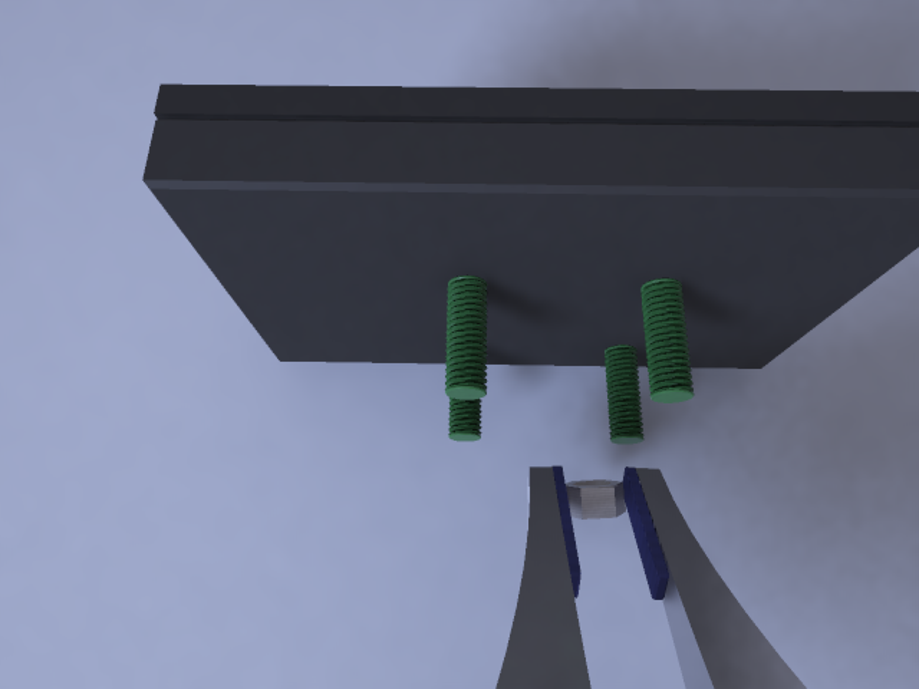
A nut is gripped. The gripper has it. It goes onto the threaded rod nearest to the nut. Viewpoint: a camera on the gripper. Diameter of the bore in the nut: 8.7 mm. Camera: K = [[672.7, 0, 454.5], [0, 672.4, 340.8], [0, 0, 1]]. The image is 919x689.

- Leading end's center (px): (591, 483)
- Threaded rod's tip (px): (627, 441)
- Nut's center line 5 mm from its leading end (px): (593, 505)
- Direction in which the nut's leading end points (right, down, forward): [-0.06, -1.00, 0.08]
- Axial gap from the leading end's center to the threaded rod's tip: 10 mm
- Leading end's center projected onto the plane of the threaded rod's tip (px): (589, 442)
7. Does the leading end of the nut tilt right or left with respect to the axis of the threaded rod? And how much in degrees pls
Left, 0.7°
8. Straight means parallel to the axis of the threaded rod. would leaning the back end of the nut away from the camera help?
no
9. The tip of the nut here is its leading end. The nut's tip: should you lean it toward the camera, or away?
away
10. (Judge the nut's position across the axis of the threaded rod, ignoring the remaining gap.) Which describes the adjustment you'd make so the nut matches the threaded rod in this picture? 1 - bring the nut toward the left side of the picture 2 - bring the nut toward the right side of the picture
2
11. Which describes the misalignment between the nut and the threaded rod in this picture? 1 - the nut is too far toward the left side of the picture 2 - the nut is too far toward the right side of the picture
1
